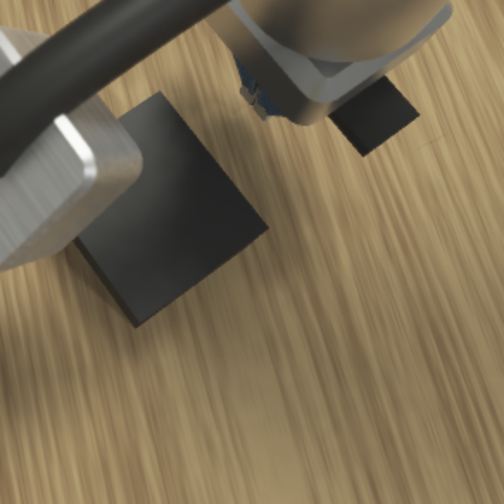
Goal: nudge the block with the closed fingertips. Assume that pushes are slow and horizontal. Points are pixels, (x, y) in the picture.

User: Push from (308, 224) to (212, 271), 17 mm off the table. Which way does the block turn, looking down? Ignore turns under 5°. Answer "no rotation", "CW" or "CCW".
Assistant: CW

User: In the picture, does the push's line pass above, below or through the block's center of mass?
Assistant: Below it

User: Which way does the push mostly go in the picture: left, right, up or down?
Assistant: left
